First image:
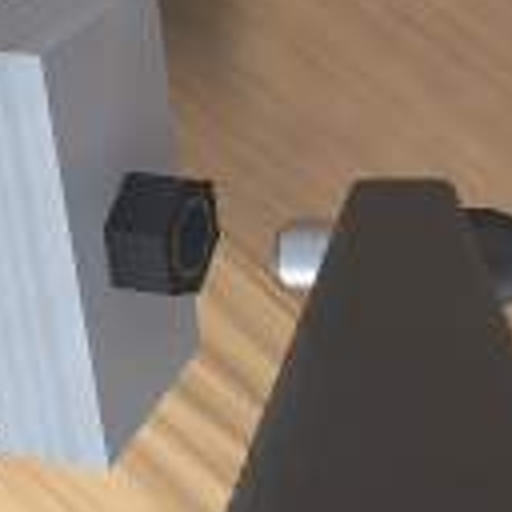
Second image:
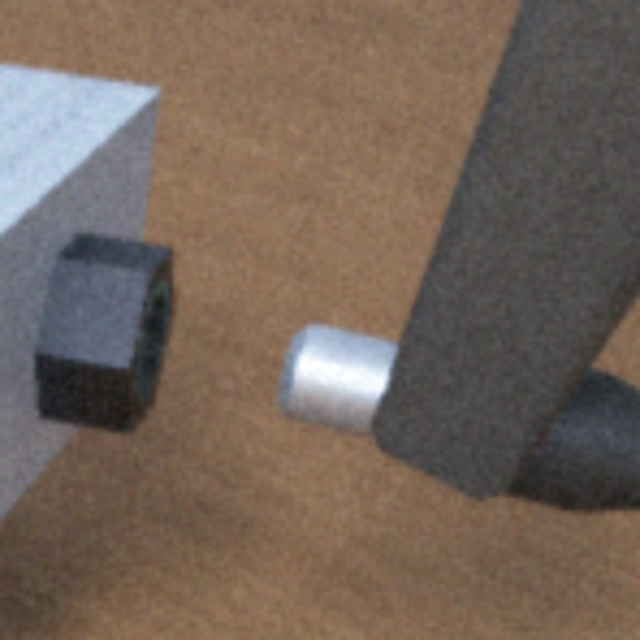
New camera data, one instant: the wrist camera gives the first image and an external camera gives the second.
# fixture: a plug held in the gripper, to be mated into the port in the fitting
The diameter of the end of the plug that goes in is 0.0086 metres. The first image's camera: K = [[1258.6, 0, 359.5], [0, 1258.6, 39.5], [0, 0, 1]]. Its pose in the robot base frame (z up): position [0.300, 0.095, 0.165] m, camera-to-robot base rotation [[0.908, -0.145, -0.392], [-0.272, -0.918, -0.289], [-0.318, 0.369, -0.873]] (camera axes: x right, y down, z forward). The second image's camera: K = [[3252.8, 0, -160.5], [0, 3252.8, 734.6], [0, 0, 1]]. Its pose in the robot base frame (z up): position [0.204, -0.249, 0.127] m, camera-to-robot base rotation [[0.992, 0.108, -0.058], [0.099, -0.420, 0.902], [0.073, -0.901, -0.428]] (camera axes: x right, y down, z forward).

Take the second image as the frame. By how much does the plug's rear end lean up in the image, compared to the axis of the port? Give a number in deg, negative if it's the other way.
-4
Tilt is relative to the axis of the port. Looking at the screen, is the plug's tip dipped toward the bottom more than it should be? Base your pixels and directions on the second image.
No
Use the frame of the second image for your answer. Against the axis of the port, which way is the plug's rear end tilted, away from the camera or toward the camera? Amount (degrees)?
Away, 4°
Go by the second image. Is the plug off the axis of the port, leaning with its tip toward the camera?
Yes
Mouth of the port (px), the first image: (193, 236)
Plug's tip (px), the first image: (280, 251)
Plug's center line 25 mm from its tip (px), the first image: (472, 257)
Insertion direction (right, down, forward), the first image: [-0.95, -0.07, 0.32]
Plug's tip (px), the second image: (286, 367)
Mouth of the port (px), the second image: (152, 341)
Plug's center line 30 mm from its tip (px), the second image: (624, 451)
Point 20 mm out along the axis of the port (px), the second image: (373, 379)
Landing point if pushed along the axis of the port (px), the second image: (150, 343)
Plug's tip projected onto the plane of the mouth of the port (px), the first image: (193, 240)
